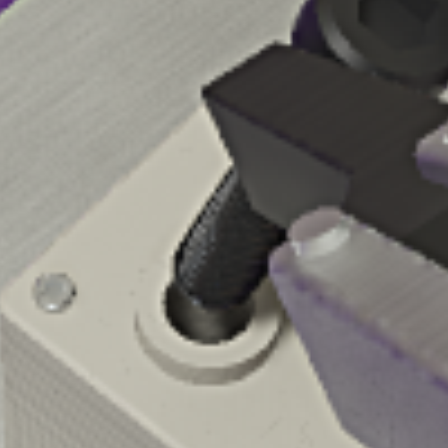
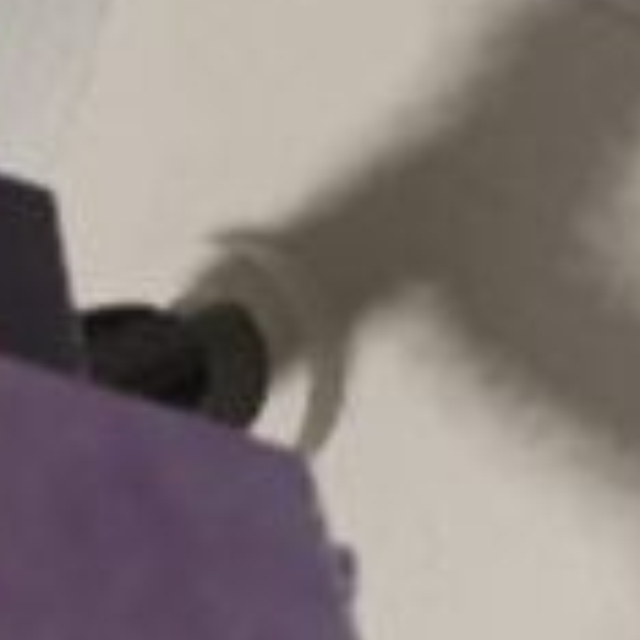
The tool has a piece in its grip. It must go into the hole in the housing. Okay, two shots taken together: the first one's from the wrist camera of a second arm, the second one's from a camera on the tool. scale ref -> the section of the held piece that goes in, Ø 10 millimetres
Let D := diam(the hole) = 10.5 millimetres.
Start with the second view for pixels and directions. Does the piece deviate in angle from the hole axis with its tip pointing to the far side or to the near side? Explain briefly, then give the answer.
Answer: Tip at (143, 376)
10 mm back along its center line: (77, 388)
If it were straight, that would be at (40, 387)
The difference has a component of 33.0 px to the near side
At about 12.24 px/mm, that's 33.0 / 12.24 = 2.7 mm
Its tail end leans asin(2.7 / 10) = 16° that way, so its tip points to the far side
Final answer: far side

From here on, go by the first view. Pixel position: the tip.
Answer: (212, 273)

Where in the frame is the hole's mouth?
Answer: (208, 304)

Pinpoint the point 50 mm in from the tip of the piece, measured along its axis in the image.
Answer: (379, 39)

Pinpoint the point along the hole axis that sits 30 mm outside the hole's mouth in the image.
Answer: (223, 154)

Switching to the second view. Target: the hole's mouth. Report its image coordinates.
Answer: (207, 368)

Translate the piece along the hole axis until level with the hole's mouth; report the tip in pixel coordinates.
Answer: (208, 369)

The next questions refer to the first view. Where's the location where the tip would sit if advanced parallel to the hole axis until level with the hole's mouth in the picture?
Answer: (209, 305)

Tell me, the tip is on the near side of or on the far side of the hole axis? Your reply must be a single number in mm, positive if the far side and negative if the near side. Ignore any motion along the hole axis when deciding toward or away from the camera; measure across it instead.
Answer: -0.1

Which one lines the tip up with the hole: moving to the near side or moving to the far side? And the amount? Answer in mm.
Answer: far side, 0.1 mm
